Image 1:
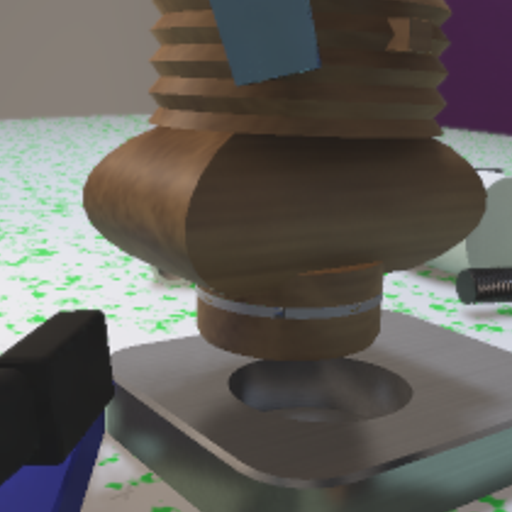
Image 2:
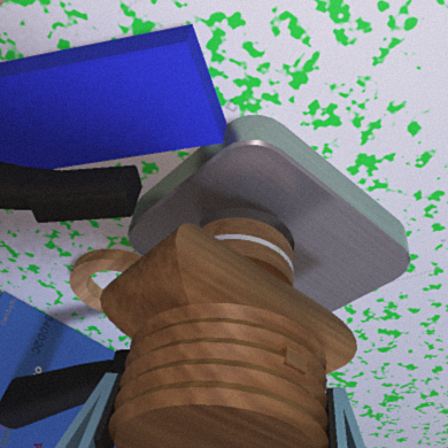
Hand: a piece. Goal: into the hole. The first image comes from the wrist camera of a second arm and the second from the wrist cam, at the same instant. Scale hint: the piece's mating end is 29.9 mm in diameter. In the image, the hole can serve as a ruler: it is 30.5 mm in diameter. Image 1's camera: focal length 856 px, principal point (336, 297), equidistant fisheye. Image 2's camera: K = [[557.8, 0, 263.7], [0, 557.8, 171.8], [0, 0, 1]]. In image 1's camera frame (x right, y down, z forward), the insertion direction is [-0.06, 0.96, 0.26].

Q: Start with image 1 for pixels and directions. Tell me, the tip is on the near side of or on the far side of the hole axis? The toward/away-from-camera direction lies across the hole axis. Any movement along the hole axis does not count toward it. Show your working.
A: Image 1: tip at (287, 332), hole at (320, 385)
Image 2: tip at (240, 253), hole at (243, 244)
Let g be the gap along the axis, d the offset away from image 1's camera, and s the offset to the right in image 1
s ≈ -5.8 mm
In image 1 it looks 8.3 mm out along the axis: 0.93 g + 0.36 d + 0.01 s = 8.3
In image 2 it looks -0.4 mm across the axis (right is positive): 0.97 d + 0.23 s = -0.4
Solving: g = 8.6 mm, d = 1.0 mm
=> Far side
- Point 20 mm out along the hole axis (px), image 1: (328, 267)
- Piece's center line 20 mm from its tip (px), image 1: (292, 210)
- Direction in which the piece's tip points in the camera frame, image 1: [-0.05, 0.96, 0.26]
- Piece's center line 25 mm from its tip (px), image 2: (231, 331)
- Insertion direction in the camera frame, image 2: [0.06, -0.66, 0.75]
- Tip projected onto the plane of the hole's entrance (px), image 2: (243, 230)
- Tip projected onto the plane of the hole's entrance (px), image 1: (285, 381)
